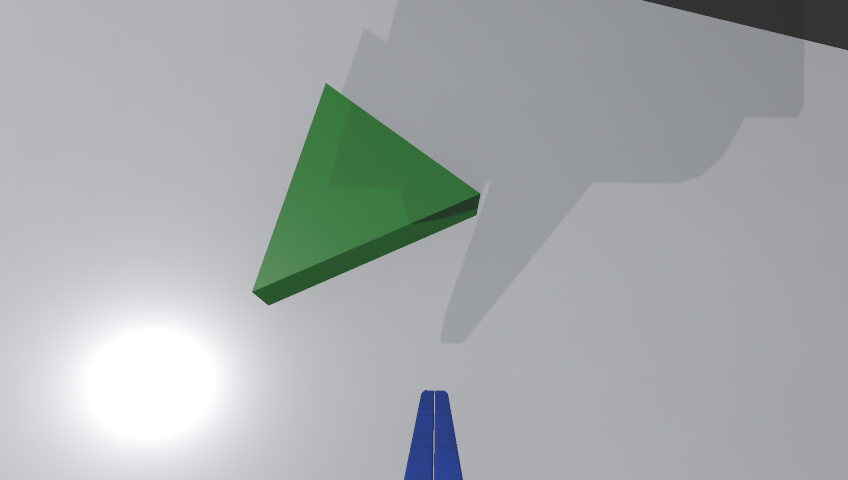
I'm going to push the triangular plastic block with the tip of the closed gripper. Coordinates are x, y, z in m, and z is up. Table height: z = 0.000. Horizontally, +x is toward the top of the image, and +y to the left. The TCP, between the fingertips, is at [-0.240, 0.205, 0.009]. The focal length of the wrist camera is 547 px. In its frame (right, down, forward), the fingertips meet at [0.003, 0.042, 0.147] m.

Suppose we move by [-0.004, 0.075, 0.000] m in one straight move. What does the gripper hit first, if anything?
Nothing
